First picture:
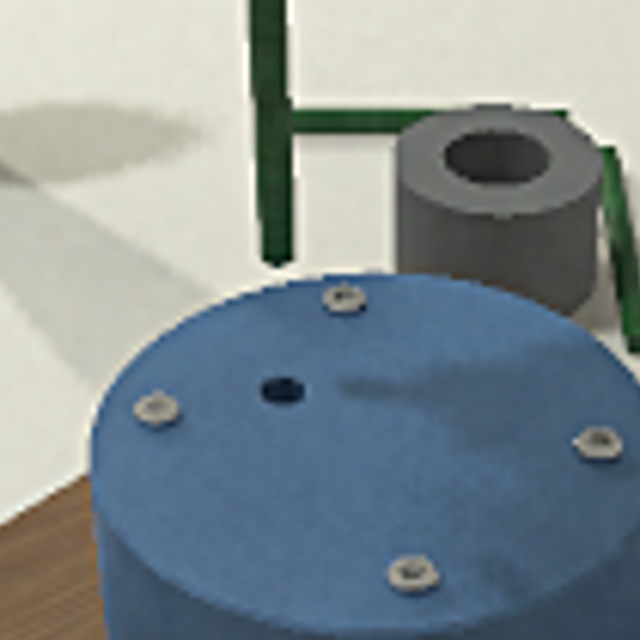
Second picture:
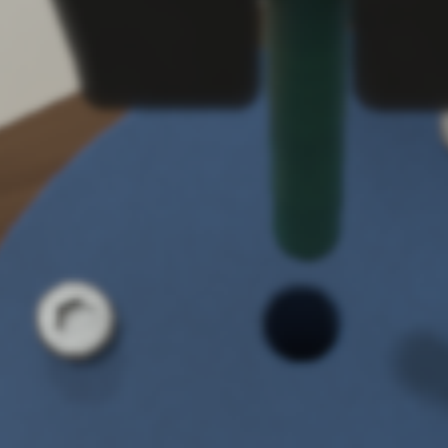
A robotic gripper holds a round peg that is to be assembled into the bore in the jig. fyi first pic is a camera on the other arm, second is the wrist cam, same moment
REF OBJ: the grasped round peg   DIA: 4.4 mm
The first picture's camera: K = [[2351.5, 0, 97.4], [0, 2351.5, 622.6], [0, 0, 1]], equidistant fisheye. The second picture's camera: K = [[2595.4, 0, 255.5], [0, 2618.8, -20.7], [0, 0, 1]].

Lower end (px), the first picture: (278, 257)
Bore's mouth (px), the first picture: (283, 390)
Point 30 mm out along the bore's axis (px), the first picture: (275, 176)
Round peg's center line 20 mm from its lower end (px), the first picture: (271, 107)
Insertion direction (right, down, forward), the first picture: [0.08, 0.73, 0.68]
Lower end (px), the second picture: (307, 229)
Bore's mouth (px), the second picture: (302, 324)
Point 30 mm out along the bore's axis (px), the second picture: (302, 190)
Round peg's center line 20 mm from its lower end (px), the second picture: (307, 123)
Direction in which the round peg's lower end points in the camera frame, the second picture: [0.02, 0.38, 0.93]
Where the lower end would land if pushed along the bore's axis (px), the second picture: (306, 306)
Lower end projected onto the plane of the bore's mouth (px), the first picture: (283, 383)
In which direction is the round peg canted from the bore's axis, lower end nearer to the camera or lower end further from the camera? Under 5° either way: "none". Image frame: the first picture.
none
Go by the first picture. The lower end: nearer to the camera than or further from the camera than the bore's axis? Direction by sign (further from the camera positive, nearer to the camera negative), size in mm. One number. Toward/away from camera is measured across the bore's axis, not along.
1.3
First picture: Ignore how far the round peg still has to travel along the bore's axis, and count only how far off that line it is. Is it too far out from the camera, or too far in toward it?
Too far out from the camera, 1.3 mm.
